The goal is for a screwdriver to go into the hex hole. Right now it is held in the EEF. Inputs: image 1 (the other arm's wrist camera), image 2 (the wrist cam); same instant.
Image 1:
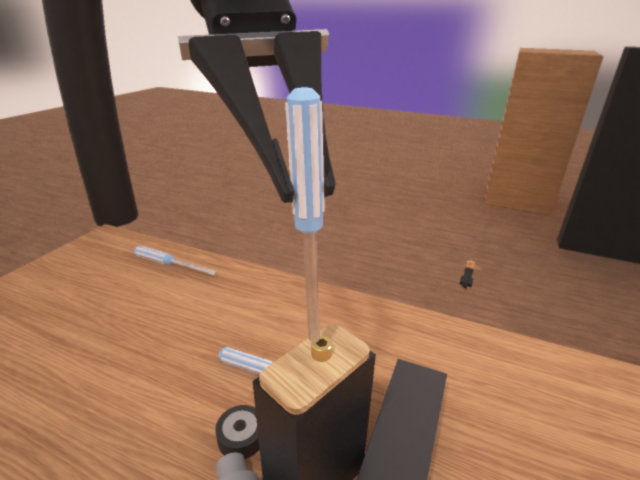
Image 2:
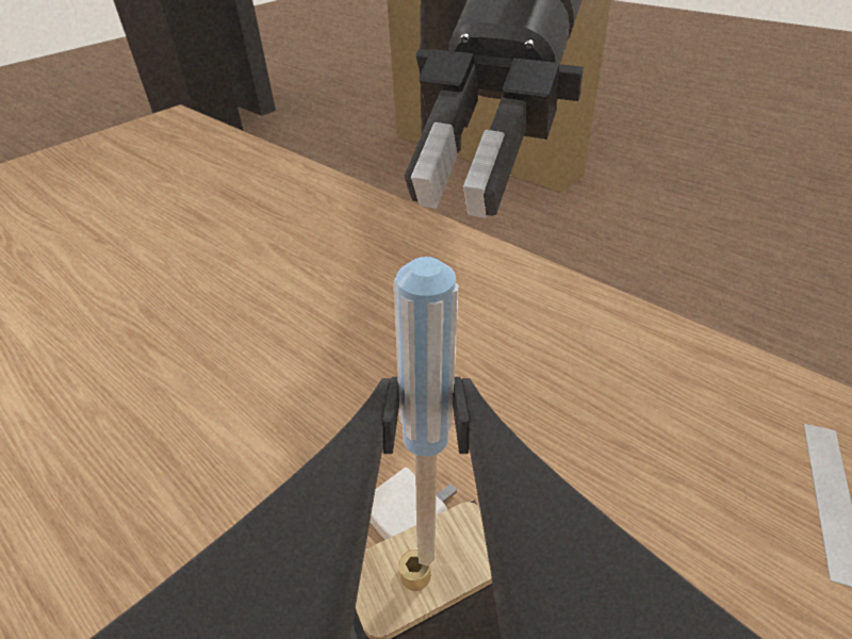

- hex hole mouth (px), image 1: (321, 342)
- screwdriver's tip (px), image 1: (314, 339)
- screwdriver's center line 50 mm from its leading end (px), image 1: (311, 266)
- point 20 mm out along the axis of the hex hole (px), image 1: (322, 316)
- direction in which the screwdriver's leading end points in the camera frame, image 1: [0.03, 0.86, 0.50]
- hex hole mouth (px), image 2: (414, 564)
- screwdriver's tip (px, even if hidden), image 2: (426, 558)
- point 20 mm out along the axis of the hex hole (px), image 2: (411, 537)
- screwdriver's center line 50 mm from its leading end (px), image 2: (426, 483)
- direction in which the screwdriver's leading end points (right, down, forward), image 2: [0.00, 0.76, 0.66]
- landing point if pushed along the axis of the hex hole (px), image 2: (426, 563)
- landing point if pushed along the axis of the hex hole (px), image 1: (314, 344)

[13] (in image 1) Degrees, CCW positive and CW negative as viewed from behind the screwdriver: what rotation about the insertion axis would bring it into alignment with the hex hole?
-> 15°

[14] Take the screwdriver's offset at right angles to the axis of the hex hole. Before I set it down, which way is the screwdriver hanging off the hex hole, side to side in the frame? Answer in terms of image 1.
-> Left

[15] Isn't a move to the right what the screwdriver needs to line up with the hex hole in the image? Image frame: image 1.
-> Yes

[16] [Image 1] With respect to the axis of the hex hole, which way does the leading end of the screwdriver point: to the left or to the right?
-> right

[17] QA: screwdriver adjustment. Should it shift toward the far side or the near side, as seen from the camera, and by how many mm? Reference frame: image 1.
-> Far side, 1.6 mm

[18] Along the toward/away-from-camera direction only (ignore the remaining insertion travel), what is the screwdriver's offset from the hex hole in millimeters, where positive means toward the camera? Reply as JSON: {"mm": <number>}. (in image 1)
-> {"mm": 1.6}
